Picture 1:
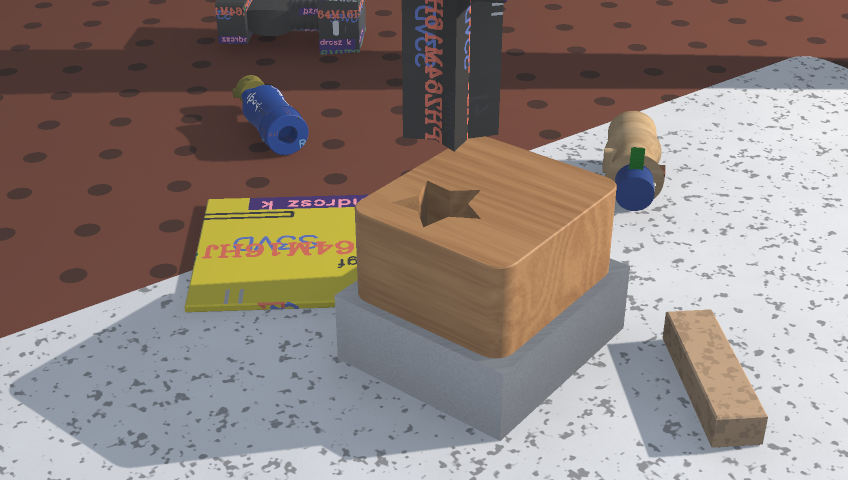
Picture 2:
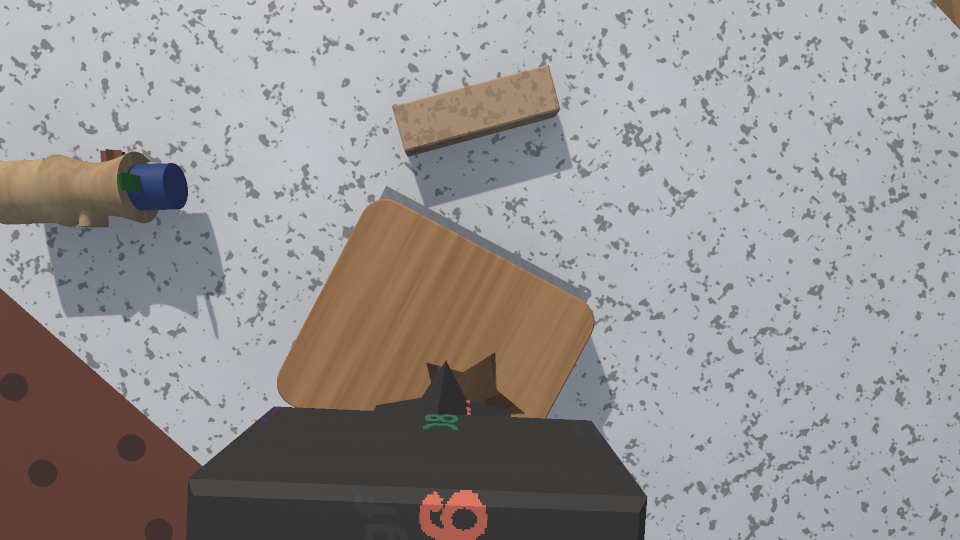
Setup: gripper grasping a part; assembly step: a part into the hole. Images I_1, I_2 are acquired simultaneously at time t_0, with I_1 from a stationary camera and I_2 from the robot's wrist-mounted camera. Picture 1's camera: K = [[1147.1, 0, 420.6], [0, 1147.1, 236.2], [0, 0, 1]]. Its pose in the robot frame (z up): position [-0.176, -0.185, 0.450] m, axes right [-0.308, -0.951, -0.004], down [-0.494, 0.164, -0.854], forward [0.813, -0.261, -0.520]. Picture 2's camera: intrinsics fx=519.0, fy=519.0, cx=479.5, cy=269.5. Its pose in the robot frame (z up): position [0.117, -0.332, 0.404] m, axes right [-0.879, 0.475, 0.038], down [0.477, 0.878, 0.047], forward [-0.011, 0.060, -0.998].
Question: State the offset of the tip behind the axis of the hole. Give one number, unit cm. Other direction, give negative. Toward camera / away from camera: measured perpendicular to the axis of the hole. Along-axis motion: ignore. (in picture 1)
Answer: 0.58
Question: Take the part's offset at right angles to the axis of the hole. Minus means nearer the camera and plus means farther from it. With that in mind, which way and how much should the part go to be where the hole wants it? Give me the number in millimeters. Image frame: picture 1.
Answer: -5.8 mm
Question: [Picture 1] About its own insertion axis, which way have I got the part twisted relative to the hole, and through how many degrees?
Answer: Counterclockwise, through 25 degrees.
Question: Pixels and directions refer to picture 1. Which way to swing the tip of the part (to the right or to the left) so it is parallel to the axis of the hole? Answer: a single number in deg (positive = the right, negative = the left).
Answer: 0
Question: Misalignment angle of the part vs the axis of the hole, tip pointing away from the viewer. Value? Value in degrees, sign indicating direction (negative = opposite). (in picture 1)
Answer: 0
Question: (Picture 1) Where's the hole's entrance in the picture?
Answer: (440, 203)
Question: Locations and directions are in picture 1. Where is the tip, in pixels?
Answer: (449, 129)
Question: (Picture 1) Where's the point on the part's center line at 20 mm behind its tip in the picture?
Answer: (450, 72)
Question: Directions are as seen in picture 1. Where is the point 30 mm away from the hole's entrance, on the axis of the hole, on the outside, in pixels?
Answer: (441, 121)
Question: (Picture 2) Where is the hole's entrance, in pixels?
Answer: (467, 404)
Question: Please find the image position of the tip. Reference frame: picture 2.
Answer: (442, 429)
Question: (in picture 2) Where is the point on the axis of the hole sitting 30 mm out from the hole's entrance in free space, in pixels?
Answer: (469, 445)
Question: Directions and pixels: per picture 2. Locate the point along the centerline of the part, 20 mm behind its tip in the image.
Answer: (438, 465)
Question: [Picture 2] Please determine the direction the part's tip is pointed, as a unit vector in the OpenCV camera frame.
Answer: [-0.03, -0.04, 1.00]
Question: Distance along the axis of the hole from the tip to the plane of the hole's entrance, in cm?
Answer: 2.42 cm
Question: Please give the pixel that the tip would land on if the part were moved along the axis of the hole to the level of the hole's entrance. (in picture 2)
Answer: (445, 398)
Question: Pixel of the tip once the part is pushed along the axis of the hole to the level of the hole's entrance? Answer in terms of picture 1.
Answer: (448, 194)
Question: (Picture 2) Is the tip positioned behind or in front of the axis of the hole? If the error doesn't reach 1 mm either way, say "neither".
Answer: In front
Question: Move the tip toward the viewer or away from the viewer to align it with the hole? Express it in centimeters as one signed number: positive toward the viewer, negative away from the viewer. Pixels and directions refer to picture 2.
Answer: -0.15
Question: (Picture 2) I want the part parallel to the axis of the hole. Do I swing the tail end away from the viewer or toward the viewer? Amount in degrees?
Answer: 0 degrees
